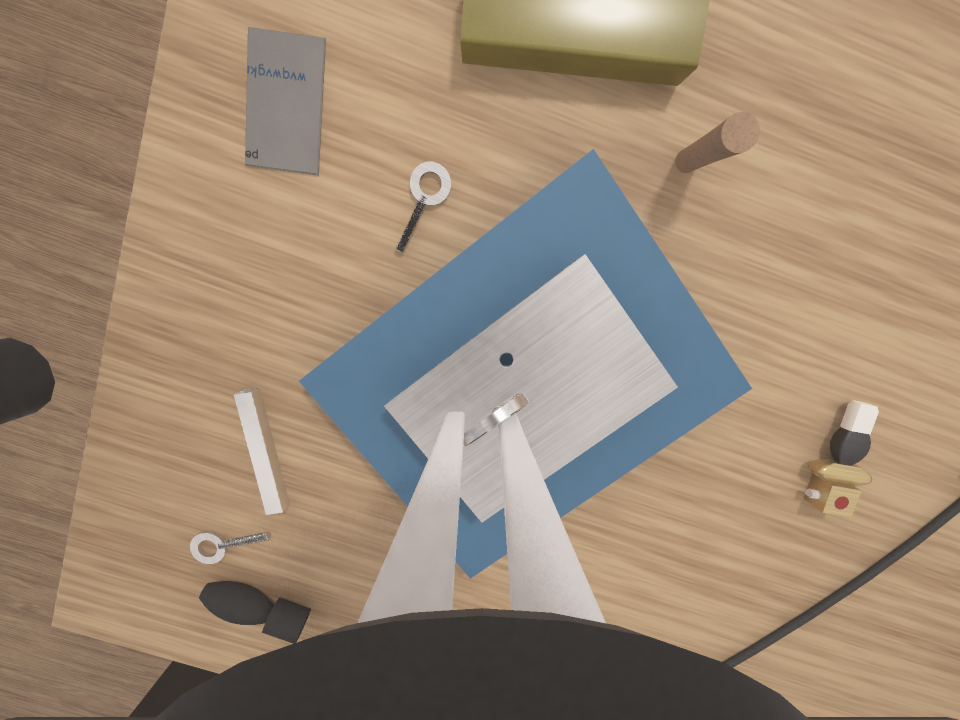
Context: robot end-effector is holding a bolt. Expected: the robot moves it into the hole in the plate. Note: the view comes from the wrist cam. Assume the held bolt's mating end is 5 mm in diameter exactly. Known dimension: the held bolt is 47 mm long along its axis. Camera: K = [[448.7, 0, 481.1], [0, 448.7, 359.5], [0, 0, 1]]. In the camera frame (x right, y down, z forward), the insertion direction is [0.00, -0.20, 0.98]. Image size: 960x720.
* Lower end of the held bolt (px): [520, 400]
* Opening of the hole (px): [506, 360]
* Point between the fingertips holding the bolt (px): [481, 417]
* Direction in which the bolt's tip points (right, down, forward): [0.27, -0.05, 0.96]
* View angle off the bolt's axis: 13.2°
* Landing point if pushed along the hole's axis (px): [510, 367]
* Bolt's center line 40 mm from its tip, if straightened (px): [533, 446]
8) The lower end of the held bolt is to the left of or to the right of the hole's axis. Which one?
Right
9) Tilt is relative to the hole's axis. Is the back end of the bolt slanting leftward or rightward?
It slants leftward.
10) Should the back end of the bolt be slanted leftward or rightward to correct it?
It should be slanted rightward.
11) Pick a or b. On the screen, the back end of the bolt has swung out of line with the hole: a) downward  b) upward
b
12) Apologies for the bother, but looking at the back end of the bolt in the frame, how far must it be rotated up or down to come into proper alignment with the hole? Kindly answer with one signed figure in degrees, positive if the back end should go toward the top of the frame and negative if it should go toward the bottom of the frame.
-8.4°
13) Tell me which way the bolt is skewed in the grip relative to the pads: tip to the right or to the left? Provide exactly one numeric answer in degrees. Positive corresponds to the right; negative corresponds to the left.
15.5
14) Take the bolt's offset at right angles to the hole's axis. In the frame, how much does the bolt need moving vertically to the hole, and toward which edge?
3 mm, toward the top edge
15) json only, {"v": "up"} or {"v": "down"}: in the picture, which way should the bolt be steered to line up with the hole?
{"v": "up"}
